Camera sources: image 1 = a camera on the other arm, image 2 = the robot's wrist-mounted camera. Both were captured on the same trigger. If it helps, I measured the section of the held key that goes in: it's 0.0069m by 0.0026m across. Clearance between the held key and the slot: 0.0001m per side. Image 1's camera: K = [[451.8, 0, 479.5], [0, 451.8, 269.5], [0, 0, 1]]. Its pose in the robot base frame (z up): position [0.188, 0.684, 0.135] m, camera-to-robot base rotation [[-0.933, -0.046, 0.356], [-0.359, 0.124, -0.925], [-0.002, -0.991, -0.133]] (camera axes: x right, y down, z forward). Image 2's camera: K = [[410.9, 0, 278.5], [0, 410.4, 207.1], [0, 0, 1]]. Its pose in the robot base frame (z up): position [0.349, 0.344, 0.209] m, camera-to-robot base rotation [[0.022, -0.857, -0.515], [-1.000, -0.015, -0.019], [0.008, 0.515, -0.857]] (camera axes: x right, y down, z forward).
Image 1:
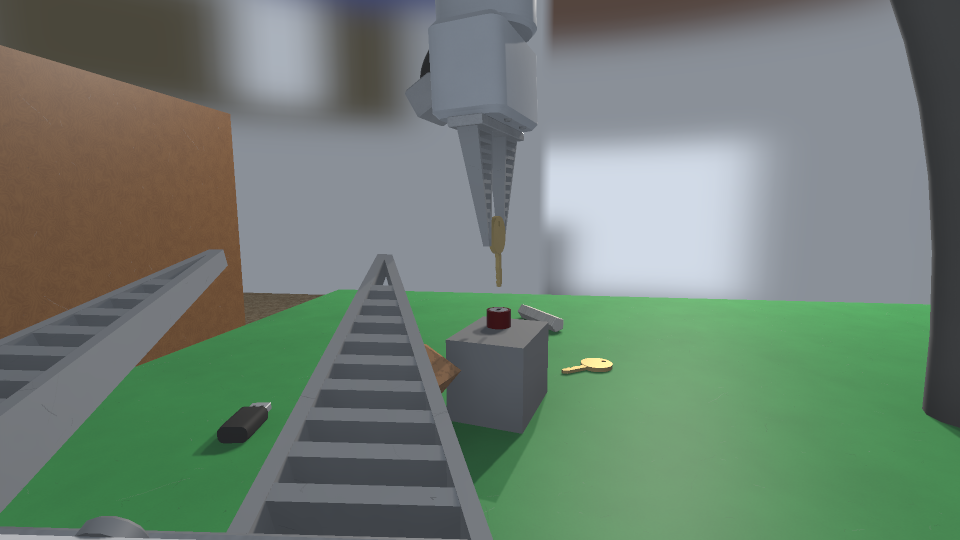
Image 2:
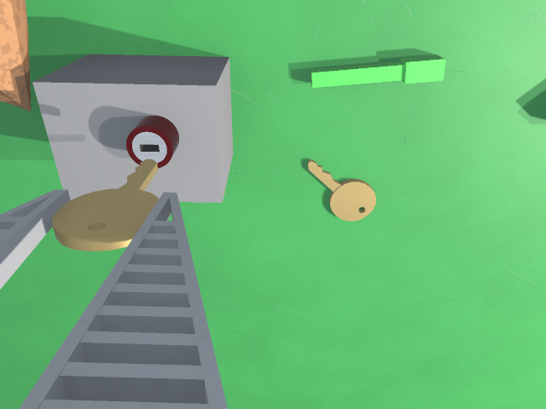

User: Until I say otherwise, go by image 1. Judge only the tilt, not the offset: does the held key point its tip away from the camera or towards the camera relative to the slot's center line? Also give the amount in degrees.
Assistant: away, 1°

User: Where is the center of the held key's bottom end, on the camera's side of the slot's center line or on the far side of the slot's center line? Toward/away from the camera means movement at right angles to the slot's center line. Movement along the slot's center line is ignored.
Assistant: far side

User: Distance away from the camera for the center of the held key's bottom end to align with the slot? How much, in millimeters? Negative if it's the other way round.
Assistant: -4.5

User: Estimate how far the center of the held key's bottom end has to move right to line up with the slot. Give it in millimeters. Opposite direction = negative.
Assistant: -0.2
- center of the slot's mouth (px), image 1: x=498, y=309
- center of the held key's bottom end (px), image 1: x=499, y=286
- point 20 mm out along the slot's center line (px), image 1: x=498, y=281
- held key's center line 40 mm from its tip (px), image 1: x=496, y=229
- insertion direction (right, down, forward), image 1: [0.00, 0.99, 0.13]
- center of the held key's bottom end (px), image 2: x=149, y=162
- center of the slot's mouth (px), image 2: x=149, y=148
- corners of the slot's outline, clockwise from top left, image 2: x=139, y=144, x=158, y=144, x=159, y=151, x=140, y=151
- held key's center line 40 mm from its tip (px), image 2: x=104, y=224
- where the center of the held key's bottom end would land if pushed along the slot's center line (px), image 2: x=160, y=145
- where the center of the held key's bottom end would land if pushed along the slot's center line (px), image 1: x=498, y=308
